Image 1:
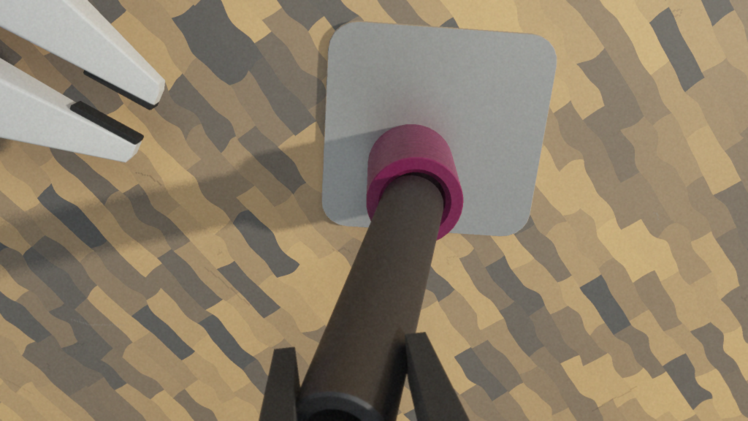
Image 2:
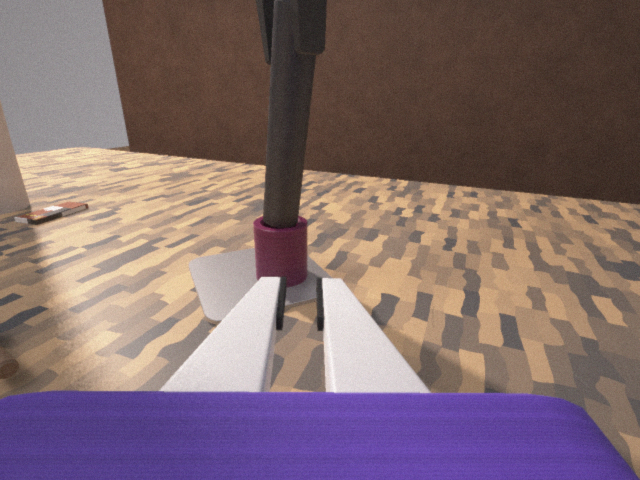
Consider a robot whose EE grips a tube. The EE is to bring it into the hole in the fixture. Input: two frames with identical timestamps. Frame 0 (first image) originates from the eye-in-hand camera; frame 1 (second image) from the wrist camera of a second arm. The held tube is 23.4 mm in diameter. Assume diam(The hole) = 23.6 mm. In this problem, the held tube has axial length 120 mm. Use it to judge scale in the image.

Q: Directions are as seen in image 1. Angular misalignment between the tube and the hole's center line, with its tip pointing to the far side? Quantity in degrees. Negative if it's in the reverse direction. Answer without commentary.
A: 0
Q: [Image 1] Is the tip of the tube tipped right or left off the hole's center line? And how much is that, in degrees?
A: right, 10°
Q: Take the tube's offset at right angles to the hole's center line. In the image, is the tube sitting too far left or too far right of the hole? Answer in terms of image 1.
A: Left
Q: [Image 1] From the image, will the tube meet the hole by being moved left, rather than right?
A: No
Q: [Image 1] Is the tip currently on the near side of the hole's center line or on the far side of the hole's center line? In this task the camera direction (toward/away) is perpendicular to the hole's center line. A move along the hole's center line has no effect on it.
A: near side
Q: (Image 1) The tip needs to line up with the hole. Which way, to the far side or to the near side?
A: far side
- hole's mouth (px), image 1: (414, 203)
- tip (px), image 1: (412, 204)
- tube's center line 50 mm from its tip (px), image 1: (390, 272)
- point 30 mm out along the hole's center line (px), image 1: (419, 239)
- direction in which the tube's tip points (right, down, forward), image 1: [0.18, -0.43, 0.89]
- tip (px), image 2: (280, 219)
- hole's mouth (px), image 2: (280, 221)
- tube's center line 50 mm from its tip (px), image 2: (286, 145)
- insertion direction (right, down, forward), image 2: [-0.02, 0.92, 0.38]
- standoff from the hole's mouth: 2 mm
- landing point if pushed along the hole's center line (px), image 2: (280, 222)
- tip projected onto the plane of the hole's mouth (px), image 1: (412, 202)
